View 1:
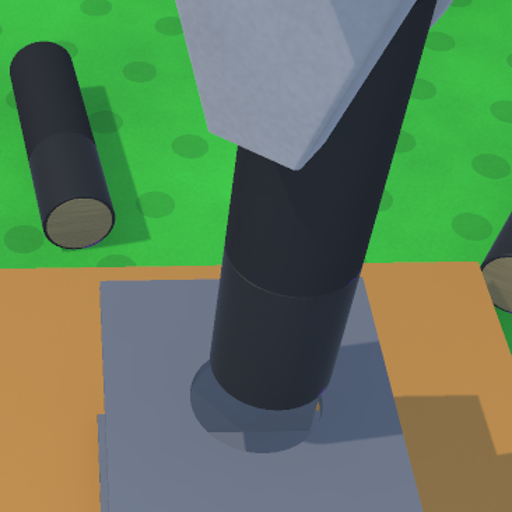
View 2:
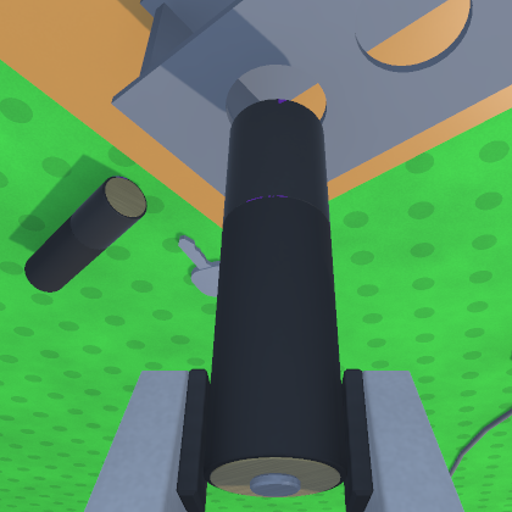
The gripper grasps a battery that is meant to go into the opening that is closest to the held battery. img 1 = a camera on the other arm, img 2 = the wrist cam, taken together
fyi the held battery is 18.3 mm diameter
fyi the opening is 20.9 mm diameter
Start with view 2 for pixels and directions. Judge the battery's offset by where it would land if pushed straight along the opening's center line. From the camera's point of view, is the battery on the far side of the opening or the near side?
The near side
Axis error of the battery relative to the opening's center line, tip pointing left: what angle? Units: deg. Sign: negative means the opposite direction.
0
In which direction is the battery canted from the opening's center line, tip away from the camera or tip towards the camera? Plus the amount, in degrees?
Towards, 1°
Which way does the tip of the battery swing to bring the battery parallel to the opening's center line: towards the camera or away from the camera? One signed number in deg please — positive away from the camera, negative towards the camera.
1
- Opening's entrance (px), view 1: (256, 398)
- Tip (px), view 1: (270, 363)
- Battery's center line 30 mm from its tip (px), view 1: (300, 216)
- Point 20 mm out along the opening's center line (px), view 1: (273, 314)
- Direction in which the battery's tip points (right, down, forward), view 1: [0.01, 0.63, 0.77]
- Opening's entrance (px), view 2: (276, 109)
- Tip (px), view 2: (276, 136)
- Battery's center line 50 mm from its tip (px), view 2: (275, 371)
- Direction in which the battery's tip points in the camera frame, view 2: [0.00, -0.80, 0.60]
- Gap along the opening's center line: 10 mm
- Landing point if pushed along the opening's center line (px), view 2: (277, 104)
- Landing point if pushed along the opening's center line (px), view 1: (261, 402)
